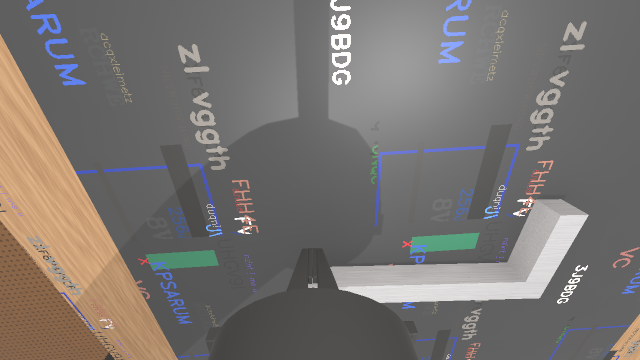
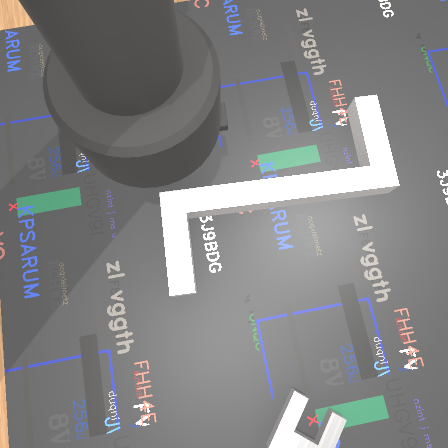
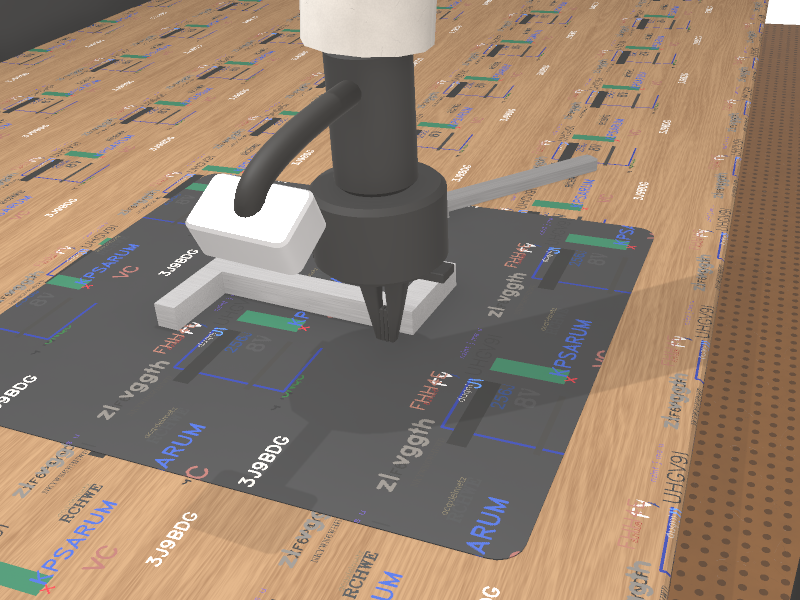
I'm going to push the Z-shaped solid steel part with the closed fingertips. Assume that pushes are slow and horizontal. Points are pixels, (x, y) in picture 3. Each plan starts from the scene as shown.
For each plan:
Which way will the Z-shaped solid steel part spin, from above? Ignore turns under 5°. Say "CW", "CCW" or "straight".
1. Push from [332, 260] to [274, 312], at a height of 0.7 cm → CCW
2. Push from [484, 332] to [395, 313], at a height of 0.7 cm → straight
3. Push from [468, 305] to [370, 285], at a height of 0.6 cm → CCW
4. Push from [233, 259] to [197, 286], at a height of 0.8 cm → CCW
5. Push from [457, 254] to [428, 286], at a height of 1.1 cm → CW
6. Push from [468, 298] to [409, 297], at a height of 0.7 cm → straight
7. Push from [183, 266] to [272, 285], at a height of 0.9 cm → straight
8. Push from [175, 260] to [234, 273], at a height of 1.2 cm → straight
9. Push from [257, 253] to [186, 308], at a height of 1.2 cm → CCW
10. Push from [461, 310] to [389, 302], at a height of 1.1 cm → straight
